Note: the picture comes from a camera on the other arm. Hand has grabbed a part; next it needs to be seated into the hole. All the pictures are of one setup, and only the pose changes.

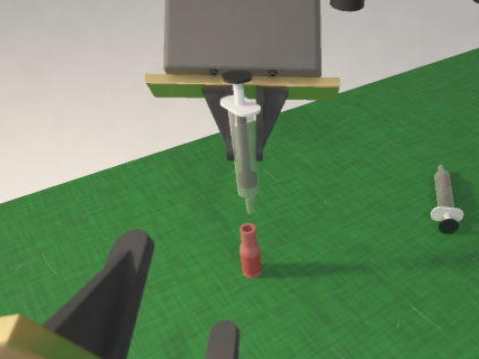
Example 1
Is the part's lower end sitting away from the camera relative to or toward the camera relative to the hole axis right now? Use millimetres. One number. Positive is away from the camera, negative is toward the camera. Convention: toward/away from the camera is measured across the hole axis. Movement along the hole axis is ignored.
3
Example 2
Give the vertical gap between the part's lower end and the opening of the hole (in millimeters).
12

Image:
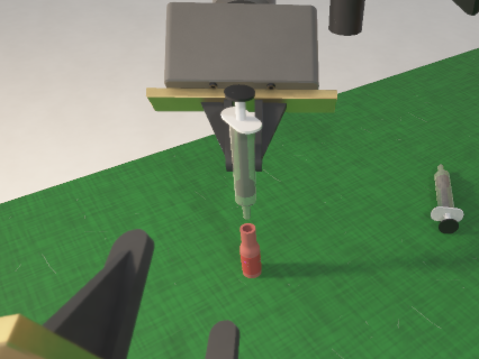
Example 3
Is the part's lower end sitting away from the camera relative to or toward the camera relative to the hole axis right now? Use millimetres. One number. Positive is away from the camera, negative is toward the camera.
4
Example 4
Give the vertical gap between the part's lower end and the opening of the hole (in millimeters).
6

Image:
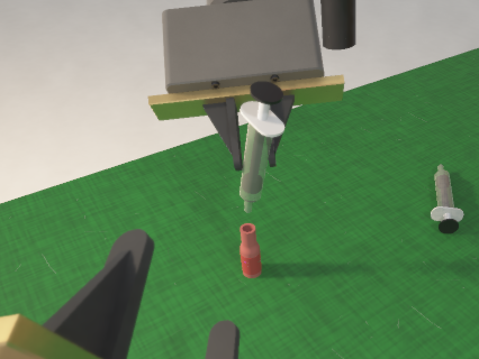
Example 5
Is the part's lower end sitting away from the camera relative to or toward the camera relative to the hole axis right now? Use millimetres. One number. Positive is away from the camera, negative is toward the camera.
0
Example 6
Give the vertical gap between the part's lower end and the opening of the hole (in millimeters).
16

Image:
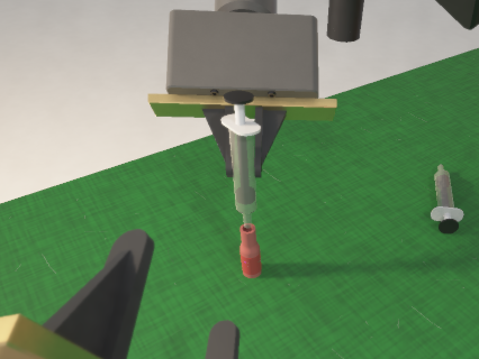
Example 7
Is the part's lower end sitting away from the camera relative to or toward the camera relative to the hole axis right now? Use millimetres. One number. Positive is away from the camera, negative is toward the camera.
0
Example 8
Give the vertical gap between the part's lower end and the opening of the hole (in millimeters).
2

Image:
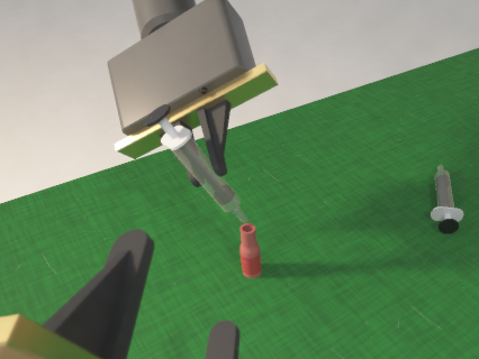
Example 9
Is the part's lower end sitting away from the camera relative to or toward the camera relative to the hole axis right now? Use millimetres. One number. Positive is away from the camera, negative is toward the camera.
5
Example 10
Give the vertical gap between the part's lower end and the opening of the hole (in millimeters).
3
